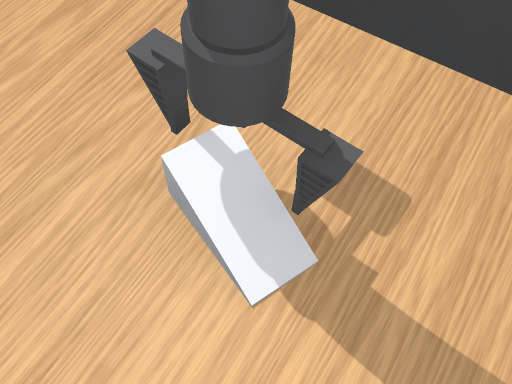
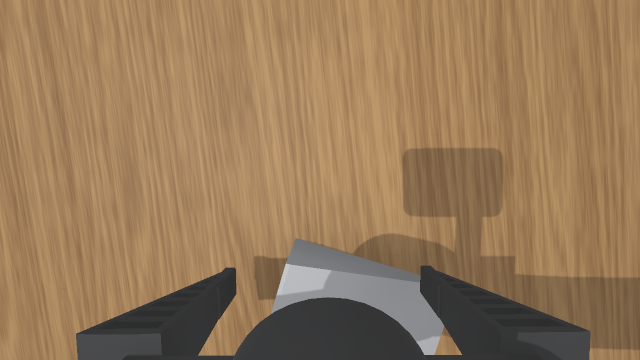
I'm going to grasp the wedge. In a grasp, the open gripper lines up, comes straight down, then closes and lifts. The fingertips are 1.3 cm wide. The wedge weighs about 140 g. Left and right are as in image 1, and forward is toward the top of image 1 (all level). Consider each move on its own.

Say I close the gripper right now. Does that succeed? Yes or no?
No

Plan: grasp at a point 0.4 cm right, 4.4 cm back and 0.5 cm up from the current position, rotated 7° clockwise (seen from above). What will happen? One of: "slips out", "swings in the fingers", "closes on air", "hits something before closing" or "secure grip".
hits something before closing

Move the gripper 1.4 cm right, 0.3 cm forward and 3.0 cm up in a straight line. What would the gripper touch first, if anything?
Nothing
